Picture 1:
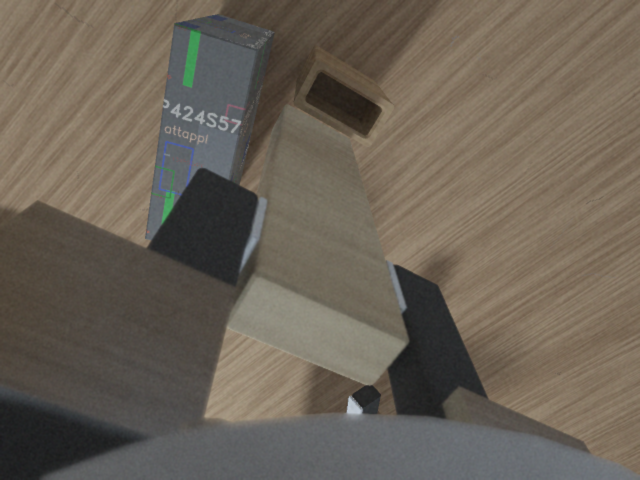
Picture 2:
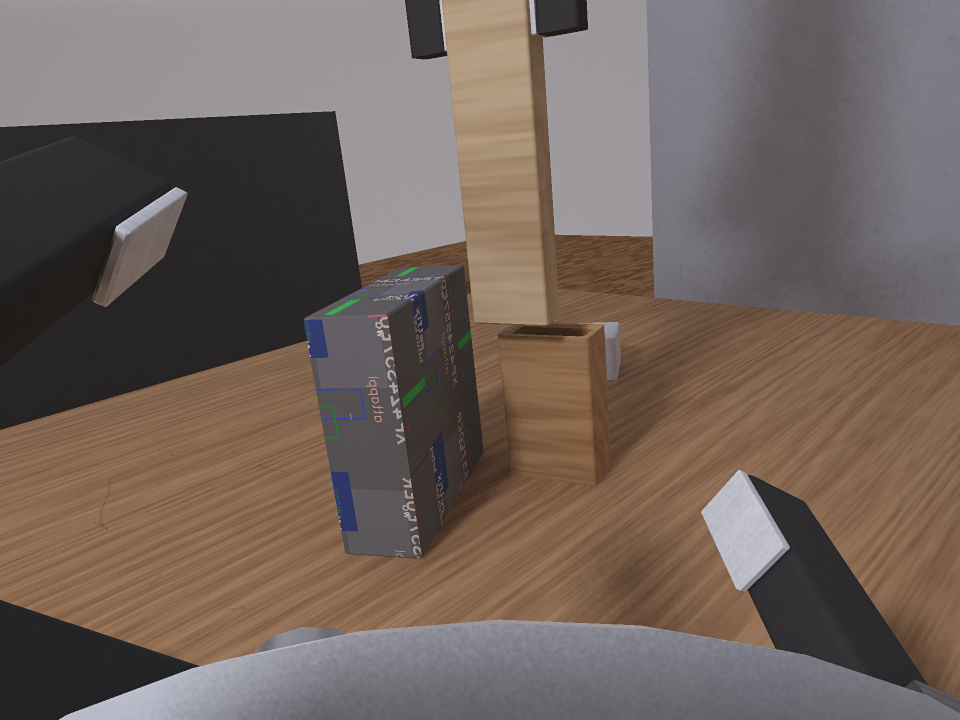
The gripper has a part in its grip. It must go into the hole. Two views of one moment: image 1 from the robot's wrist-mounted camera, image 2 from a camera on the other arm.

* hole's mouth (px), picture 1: [344, 105]
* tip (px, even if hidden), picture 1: [311, 135]
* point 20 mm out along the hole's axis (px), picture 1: [348, 118]
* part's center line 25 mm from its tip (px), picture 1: [312, 157]
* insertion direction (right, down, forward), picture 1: [-0.02, -0.47, 0.88]
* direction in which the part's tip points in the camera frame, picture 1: [-0.03, -0.47, 0.88]
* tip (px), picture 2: [516, 320]
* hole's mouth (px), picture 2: [550, 329]
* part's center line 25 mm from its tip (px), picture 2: [510, 245]
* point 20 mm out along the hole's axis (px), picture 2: [546, 272]
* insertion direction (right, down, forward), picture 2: [0.10, 0.95, 0.29]
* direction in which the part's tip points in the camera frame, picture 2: [0.09, 0.95, 0.30]
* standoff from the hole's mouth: 6.7 mm
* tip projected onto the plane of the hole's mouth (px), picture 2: [518, 340]
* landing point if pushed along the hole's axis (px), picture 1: [311, 130]
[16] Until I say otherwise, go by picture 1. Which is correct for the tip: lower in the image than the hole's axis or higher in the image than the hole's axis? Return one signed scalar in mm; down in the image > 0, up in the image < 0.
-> 9.3
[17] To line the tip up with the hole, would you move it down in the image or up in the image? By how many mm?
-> 9.3 mm up
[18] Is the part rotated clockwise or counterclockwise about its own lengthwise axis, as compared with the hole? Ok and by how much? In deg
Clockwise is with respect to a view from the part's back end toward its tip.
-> 0°
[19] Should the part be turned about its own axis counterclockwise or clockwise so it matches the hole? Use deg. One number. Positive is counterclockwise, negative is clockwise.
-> 0
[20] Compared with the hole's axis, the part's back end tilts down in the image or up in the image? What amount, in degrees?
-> 0°
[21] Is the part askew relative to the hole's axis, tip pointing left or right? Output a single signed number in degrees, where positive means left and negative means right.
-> 0
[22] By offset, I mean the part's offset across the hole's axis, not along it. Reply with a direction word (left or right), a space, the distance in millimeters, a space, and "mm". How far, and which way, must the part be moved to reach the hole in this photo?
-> right 12.0 mm
